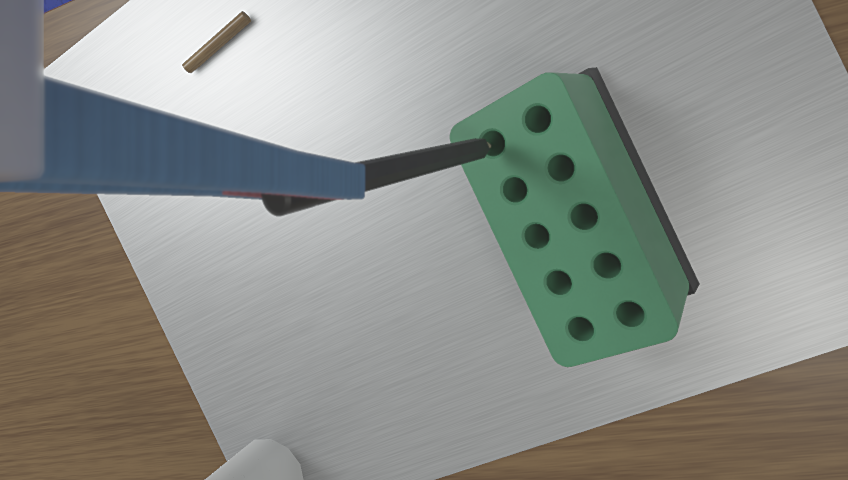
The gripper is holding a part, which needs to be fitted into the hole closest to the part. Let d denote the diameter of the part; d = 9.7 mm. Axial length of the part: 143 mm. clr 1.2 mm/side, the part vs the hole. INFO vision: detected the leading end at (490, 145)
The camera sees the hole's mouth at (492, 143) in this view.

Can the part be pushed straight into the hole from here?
Yes. It's lined up and straight, so slide it straight in.

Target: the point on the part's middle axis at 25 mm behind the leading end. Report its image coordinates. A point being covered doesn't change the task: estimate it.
(468, 150)

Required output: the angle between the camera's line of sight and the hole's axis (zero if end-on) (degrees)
22

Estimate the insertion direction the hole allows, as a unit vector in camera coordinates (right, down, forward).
[0.48, -0.23, 0.85]

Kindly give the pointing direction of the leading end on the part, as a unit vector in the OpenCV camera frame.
[0.48, -0.22, 0.85]

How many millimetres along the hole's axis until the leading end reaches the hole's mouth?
3.2 mm

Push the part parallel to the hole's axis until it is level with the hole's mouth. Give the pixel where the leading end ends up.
(492, 144)

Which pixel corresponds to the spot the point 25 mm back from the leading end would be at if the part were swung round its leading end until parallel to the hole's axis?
(468, 151)
